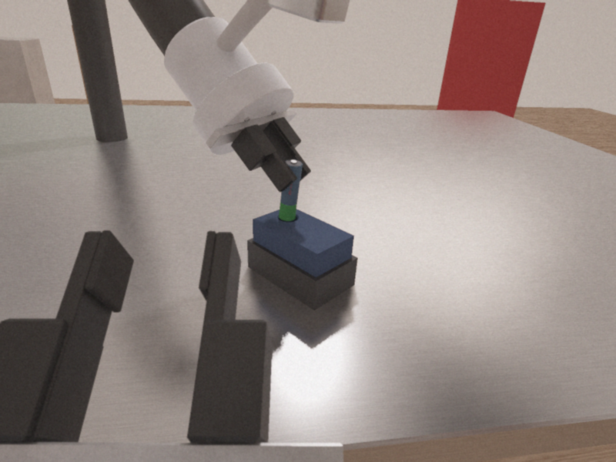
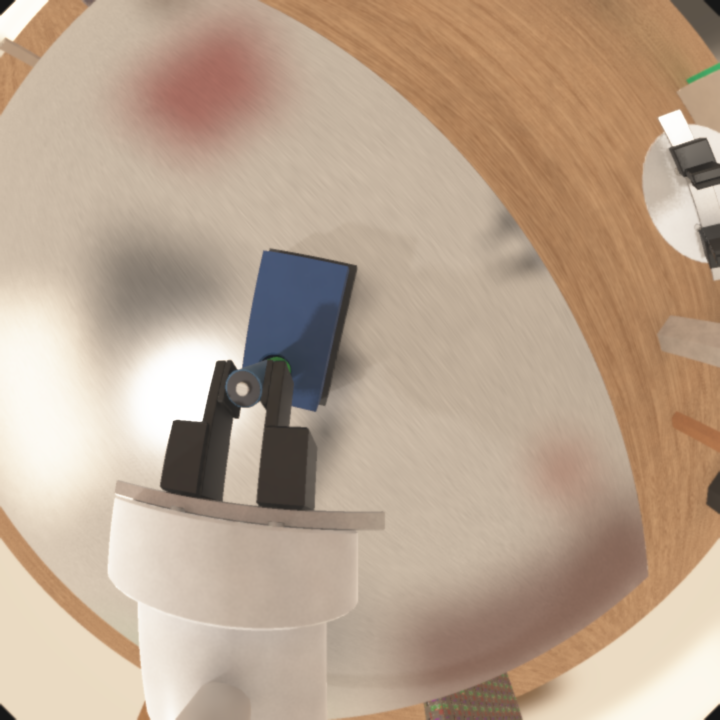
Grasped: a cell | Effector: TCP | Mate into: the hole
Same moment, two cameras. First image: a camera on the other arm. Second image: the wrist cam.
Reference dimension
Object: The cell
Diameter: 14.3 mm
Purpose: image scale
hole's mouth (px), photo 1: [288, 217]
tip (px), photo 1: [286, 217]
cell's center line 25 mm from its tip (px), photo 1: [290, 191]
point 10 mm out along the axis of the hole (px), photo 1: [288, 206]
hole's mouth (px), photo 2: [274, 370]
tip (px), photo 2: [277, 371]
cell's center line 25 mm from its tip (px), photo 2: [263, 378]
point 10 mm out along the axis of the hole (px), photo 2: [268, 375]
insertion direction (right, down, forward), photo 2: [0.00, -0.20, 0.98]
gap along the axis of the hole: 1 mm
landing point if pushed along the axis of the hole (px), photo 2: [277, 370]
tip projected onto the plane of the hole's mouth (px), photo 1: [286, 218]
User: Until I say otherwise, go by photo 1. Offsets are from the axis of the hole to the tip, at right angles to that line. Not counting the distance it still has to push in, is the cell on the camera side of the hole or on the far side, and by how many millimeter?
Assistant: On the camera side, 2 mm.
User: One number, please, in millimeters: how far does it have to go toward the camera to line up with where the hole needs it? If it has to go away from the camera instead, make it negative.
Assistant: -2 mm
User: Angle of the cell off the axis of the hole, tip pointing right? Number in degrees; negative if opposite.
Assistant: -5.0
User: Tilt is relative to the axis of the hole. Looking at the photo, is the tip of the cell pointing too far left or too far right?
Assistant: It's pointing too far left.
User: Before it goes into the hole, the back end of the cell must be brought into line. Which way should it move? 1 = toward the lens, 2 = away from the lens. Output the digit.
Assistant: 2
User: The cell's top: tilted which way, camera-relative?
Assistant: Toward the camera.
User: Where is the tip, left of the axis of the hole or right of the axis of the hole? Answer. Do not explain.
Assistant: left
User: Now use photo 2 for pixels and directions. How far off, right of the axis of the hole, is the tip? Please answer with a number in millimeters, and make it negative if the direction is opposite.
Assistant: 2
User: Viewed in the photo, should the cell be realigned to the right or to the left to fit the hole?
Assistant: Left
